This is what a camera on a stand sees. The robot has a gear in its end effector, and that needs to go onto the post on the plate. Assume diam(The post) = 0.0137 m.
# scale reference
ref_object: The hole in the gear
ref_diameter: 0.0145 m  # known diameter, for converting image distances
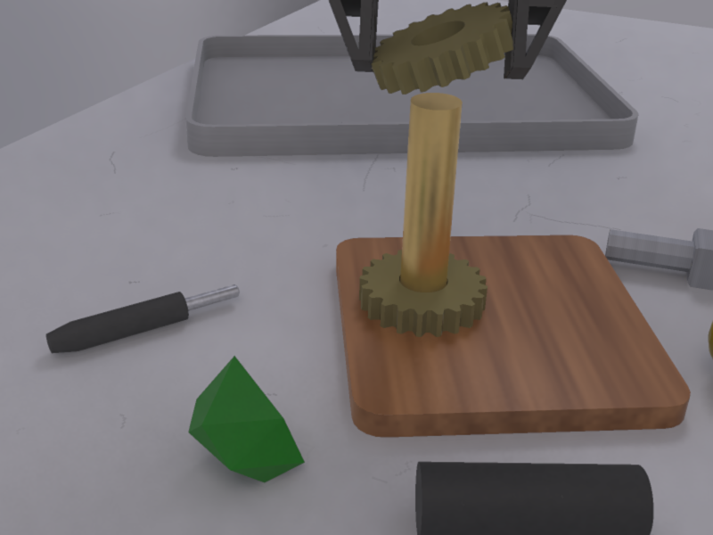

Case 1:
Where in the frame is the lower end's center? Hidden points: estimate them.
(446,60)

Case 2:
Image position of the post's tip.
(436,101)

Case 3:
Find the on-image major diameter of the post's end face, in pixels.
52 px

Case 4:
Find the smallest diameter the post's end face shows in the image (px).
17 px

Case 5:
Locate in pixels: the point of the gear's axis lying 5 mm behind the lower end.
(440,42)

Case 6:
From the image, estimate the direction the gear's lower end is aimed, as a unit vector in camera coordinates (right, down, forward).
[0.34, 0.81, 0.47]

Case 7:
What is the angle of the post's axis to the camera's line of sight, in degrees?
71 degrees

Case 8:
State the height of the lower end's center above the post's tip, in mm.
10.7 mm

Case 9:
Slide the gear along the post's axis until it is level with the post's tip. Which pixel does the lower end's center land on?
(443,99)

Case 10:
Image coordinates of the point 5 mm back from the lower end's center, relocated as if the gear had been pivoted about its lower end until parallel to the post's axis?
(447,41)

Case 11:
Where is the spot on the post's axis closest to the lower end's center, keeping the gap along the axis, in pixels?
(439,61)

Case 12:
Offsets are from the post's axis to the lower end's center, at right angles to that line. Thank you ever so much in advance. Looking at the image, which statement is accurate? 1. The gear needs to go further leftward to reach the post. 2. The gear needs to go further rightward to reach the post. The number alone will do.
1

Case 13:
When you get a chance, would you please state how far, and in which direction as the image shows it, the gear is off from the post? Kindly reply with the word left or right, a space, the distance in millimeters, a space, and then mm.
right 1.9 mm

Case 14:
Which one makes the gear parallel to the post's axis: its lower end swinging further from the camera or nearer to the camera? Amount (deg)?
Nearer, 2 degrees

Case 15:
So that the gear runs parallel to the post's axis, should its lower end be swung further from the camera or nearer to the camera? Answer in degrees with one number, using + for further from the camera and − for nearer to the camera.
-2

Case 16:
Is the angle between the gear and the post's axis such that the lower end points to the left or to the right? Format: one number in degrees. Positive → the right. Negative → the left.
+21

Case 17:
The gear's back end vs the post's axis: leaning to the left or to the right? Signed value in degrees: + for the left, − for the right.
+21
